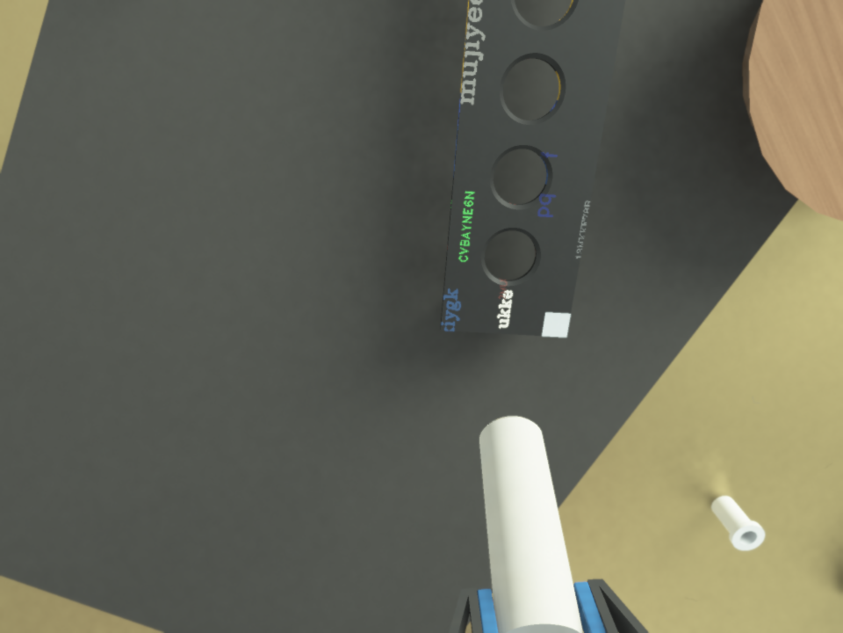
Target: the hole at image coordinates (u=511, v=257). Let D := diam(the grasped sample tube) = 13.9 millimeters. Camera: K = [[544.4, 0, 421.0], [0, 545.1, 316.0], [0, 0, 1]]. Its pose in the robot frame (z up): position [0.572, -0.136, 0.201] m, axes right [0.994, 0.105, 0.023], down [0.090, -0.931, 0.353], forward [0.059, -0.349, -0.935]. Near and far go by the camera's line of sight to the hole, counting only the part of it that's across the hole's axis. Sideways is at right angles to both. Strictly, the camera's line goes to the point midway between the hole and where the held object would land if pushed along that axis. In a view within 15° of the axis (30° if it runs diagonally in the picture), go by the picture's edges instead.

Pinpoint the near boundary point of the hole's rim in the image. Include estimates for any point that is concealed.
(501, 234)

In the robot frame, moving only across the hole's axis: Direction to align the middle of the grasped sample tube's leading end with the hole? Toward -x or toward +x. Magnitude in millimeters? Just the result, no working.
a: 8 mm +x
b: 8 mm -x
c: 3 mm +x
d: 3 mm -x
c

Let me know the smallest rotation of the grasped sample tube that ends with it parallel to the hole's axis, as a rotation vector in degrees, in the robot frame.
[-17, 0, 0]

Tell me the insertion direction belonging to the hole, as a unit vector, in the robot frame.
[0.00, 0.00, -1.00]

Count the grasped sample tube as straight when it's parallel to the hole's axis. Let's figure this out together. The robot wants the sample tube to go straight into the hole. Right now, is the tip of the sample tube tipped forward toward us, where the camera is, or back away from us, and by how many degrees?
Forward toward us, 14.1 degrees.

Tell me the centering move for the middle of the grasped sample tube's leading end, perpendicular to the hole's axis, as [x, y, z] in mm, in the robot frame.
[2.6, 30.5, 0.0]

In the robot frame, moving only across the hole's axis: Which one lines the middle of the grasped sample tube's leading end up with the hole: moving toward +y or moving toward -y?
+y

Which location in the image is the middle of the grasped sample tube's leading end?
(510, 435)

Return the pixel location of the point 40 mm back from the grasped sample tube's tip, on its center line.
(537, 624)

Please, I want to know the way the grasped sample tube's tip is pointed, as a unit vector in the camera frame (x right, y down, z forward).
[0.02, -0.60, 0.80]

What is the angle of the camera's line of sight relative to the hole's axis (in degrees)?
17.9°

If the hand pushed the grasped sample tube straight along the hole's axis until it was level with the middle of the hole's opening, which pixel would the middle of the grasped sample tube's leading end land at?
(485, 357)

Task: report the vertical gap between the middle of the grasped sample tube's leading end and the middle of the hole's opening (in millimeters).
41 mm

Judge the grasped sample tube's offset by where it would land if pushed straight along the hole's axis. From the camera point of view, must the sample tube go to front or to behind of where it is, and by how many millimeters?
To front, 25 mm

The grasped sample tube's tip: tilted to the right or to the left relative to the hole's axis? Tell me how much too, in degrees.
Right, 9.0°

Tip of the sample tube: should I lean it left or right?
Left.

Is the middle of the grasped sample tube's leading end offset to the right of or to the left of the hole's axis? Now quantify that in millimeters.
Left, 18 mm

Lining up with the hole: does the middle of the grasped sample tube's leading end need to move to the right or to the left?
Right
